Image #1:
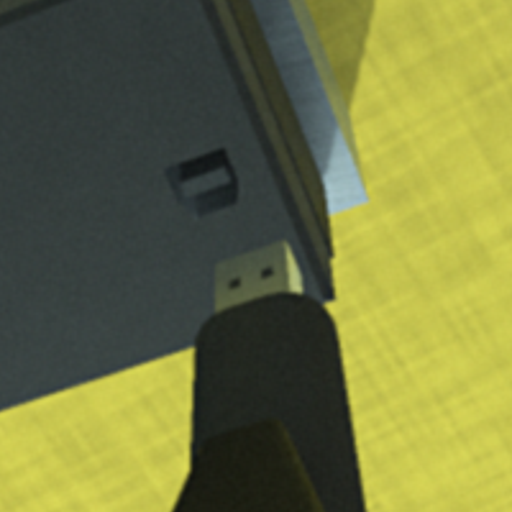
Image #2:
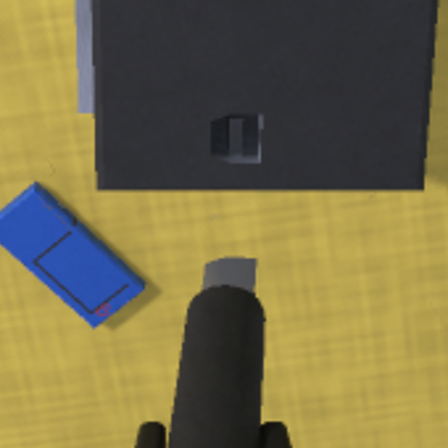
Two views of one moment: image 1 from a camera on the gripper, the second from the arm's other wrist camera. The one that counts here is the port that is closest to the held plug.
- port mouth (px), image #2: [236, 138]
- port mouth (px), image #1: [204, 184]
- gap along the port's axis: 2.99 cm
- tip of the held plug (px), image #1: [262, 278]
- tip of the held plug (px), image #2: [230, 280]

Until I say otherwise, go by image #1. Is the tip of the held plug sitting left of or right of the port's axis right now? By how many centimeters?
right, 0.75 cm

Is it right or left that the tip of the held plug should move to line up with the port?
left
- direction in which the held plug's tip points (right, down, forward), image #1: [0.04, -0.34, 0.94]
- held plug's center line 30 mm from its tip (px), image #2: [217, 411]

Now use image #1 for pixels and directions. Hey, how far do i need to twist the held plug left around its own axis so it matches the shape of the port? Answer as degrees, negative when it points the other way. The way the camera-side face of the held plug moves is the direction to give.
0
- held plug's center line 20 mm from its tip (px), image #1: [268, 390]
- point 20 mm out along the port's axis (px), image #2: [239, 199]
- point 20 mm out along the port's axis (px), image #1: [197, 250]

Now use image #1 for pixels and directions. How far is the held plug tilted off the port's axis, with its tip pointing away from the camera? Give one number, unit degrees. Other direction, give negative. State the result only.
-4

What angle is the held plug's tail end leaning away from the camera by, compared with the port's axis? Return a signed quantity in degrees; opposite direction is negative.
4

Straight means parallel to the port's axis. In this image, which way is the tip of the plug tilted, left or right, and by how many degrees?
Left, 2 degrees

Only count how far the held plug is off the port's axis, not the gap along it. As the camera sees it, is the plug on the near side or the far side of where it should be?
the near side

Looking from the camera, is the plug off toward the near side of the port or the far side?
Near side
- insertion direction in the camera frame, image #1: [0.06, -0.28, 0.96]
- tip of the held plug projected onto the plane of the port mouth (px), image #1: [261, 174]
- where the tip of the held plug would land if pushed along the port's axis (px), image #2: [226, 180]

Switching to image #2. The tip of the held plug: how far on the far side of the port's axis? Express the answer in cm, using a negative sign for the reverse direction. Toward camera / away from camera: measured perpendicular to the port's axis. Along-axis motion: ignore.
0.75

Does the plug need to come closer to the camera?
Yes.
